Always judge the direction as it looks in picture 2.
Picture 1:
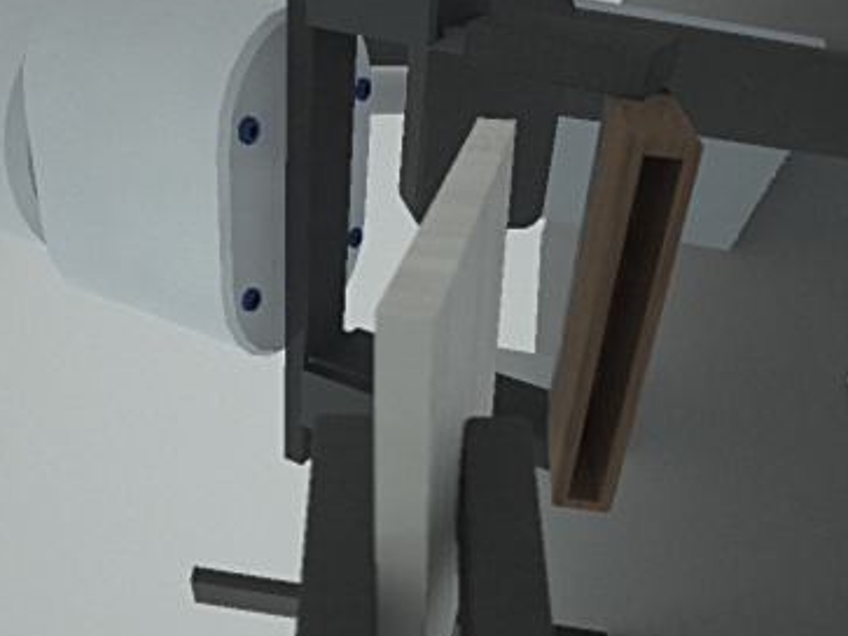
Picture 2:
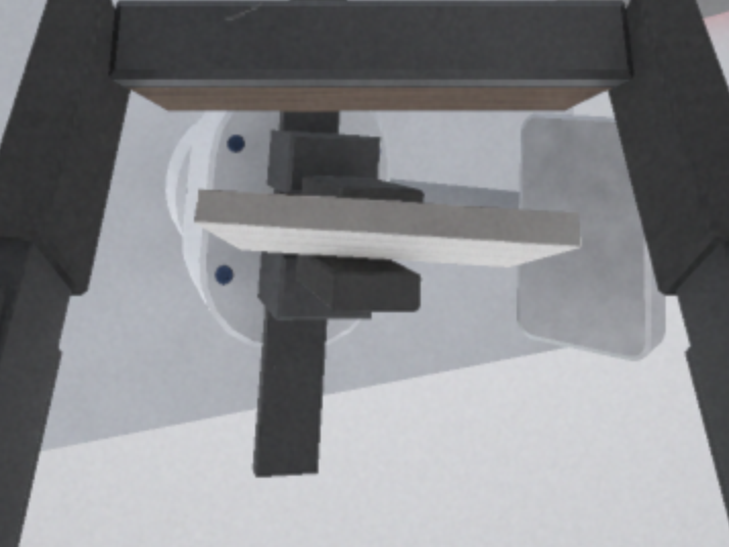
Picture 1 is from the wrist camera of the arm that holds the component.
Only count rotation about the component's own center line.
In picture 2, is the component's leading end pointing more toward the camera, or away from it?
toward
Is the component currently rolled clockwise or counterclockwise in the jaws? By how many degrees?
0°
